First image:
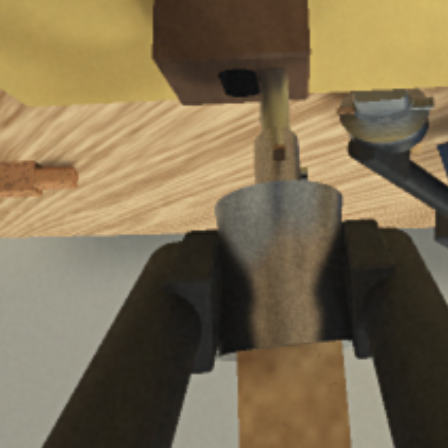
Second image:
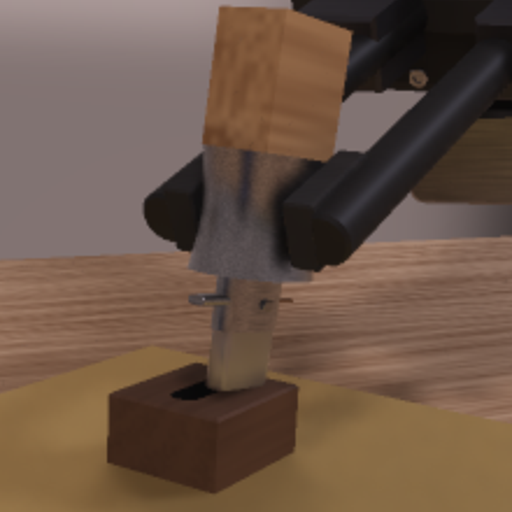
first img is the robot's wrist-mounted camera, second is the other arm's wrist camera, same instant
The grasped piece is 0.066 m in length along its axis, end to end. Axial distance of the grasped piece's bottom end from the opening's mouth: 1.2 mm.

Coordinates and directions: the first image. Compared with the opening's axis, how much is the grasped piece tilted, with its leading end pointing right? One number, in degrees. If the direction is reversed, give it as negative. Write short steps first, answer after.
Leading end at (272, 86)
50 mm back along its center line: (290, 408)
If it were straight, that would be at (283, 405)
The difference has a component of 5.7 px right
At about 6.95 px/mm, that's 5.7 / 6.95 = 0.8 mm
Its rear end leans asin(0.8 / 50) = 1° that way, so its leading end points left
So: -1
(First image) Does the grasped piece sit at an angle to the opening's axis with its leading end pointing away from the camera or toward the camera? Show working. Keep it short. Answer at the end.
If it were straight, the grasped piece would be seen about 74° from end-on
It's seen about 66° from end-on
Its rear end leans 74 - 66 = 8° toward the camera, so its leading end points away from the camera
So: Away
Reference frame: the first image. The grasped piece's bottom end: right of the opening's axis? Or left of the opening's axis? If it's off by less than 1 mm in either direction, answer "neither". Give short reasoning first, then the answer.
Leading end at (272, 86), opening at (240, 83)
Gap along the axis ≈ 1.2 mm
Pushed straight in, it lands at (272, 79)
Its miss has a component of 32.5 px right
Scale that way ≈ 5.79 px/mm
Offset = 32.5 / 5.79 = 5.6 mm
So: Right
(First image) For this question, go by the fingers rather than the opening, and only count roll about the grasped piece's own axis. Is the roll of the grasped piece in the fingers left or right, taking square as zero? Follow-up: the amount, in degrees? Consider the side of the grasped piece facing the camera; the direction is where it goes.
Right, 3 degrees
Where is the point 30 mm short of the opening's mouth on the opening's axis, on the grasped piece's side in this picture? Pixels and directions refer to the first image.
(243, 261)
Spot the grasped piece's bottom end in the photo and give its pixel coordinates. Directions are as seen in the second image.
(235, 386)
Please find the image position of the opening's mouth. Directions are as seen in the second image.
(205, 388)
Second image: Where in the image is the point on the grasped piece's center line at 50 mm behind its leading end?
(274, 111)
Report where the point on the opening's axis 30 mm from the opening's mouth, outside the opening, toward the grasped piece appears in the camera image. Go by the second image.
(210, 229)
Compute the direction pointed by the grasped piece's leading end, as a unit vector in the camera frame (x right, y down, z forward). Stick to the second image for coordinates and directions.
[-0.13, 0.97, 0.22]
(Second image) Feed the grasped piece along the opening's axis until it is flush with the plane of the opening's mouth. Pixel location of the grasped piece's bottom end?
(235, 392)
